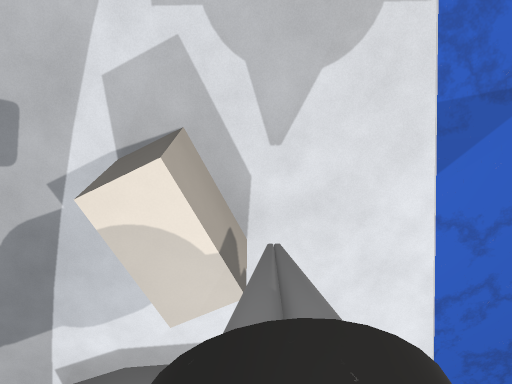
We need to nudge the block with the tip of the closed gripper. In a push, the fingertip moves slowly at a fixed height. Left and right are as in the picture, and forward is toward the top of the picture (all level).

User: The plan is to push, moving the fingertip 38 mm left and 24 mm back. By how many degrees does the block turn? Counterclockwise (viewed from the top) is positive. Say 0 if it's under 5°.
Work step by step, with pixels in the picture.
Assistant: The push goes from (273, 250) to (200, 289).
In the picture, it goes mostly left.
The center of mass is at (177, 223). Projected to the push's height, it's at (167, 247).
The push's line passes below the center of mass.
Pushing left, below the center of mass, turns it clockwise.
Answer: -25

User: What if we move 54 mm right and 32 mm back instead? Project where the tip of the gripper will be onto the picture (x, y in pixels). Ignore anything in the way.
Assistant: (372, 299)

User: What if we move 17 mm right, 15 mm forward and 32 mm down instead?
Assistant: (300, 196)

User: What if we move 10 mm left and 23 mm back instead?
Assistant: (253, 287)
